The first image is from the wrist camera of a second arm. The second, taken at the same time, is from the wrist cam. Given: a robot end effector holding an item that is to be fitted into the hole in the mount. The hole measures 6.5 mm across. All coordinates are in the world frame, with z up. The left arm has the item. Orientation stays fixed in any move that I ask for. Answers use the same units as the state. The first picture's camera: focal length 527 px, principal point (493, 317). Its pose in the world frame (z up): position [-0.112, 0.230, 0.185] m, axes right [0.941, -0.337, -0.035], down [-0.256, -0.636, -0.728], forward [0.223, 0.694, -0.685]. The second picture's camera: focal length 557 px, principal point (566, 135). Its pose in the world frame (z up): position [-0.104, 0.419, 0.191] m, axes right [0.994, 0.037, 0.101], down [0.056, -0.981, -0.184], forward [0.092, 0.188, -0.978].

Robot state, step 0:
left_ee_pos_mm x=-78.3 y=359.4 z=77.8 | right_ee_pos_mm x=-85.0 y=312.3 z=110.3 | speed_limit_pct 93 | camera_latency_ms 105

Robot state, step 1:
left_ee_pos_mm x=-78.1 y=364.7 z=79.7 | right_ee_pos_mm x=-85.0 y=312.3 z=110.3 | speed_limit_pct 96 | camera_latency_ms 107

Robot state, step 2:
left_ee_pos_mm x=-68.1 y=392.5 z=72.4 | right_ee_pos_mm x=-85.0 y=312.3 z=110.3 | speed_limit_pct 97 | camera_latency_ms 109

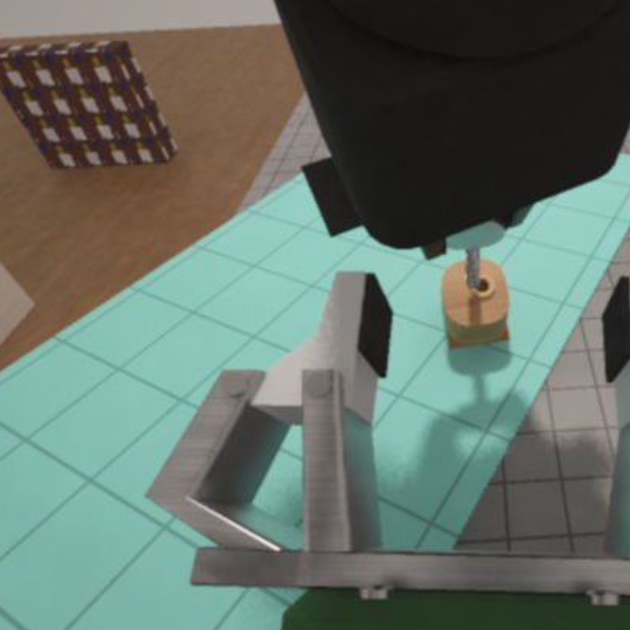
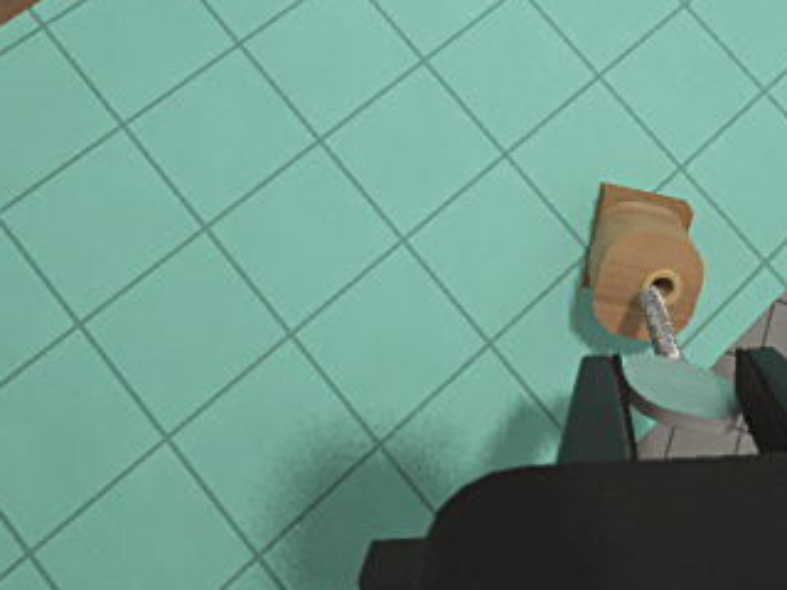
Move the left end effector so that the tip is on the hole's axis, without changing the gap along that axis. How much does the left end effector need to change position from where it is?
x=4.3 y=-0.3 z=0.2

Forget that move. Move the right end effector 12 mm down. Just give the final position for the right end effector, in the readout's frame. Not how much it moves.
x=-85.0 y=312.3 z=98.3
